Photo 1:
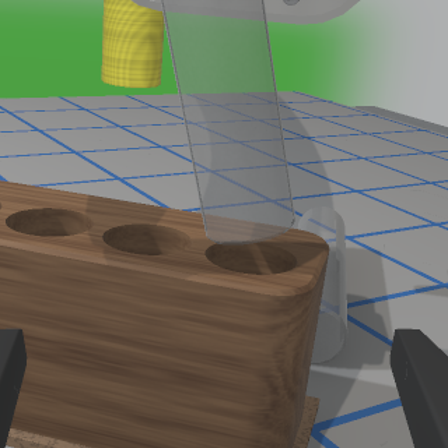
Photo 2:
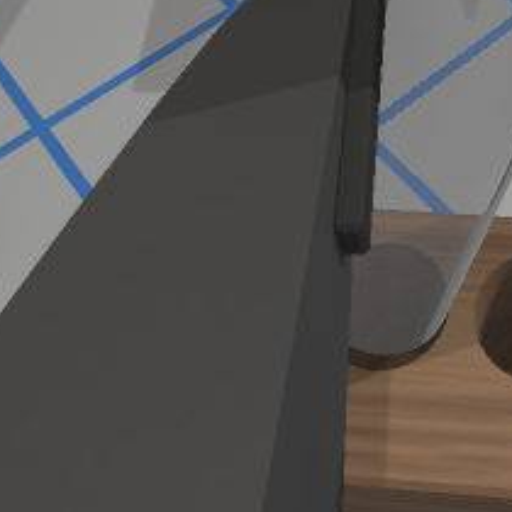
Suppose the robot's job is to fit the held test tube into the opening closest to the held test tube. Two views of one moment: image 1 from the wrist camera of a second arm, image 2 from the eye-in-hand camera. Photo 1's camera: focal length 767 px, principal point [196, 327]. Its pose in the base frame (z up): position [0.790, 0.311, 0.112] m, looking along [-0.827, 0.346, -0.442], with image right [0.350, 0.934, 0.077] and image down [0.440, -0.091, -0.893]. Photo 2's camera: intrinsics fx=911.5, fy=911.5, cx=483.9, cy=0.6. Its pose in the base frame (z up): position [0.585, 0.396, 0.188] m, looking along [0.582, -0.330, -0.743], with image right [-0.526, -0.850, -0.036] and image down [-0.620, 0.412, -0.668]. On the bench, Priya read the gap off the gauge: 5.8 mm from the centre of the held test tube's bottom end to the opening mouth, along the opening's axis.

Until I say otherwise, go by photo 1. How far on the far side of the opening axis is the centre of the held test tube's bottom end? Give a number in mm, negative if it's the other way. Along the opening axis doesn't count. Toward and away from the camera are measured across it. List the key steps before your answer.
Photo 1: tip at [251, 230], opening at [251, 256]
Photo 2: tip at [383, 291], opening at [383, 303]
Let g be the gap along the axis, d the offset away from photo 1's camera, and s the offset to the right in photo 1
s ≈ -0.7 mm
In photo 1 it looks 5.7 mm out along the axis: 0.94 g + 0.35 d = 5.7
In photo 2 it looks 1.7 mm out along the axis: 0.42 g - 0.88 d + 0.21 s = 1.7
Solving: g = 5.8 mm, d = 0.7 mm
=> +0.7

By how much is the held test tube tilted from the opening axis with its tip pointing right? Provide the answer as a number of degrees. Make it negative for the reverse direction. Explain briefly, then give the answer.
Tip at [251, 230]
30 mm back along its center line: [227, 91]
If it were straight, that would be at [267, 90]
The difference has a component of 39.4 px left
At about 4.93 px/mm, that's 39.4 / 4.93 = 8.0 mm
Its top leans asin(8.0 / 30) = 15° that way, so its tip points right
=> +15

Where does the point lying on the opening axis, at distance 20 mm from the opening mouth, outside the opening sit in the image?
[261, 168]

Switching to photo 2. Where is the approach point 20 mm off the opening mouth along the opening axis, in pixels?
[366, 243]

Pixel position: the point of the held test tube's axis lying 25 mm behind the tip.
[412, 208]

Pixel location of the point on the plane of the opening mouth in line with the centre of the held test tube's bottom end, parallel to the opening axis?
[388, 308]

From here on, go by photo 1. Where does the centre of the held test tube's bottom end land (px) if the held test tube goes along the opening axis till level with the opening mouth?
[248, 255]
